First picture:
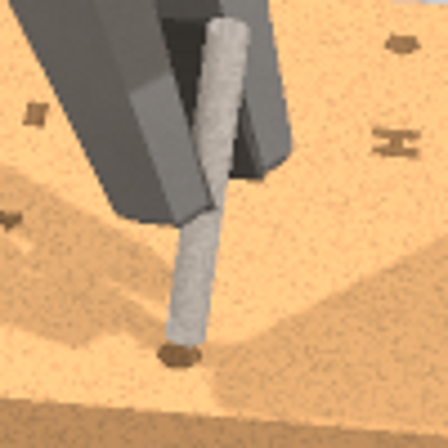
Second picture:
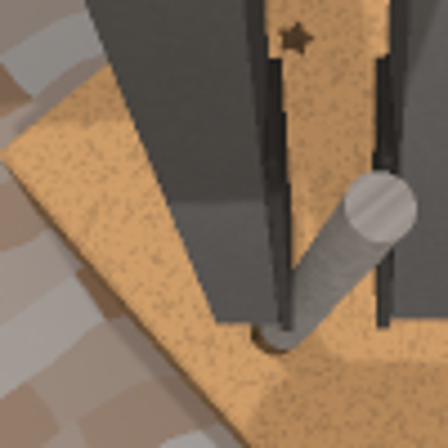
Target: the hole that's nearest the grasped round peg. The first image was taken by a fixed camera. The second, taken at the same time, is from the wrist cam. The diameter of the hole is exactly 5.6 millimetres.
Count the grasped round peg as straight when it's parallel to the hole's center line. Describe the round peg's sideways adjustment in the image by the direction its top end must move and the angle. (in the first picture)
Left, 5°

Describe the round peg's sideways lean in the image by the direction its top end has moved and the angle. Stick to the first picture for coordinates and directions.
Right, 5°

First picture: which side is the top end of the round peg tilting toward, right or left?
right

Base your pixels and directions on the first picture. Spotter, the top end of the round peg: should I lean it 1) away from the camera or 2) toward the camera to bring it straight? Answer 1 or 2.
2

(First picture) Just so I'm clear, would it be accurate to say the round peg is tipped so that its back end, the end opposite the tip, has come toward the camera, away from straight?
No

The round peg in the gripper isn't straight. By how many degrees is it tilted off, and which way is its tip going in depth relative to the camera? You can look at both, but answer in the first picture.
5°, tip toward the camera
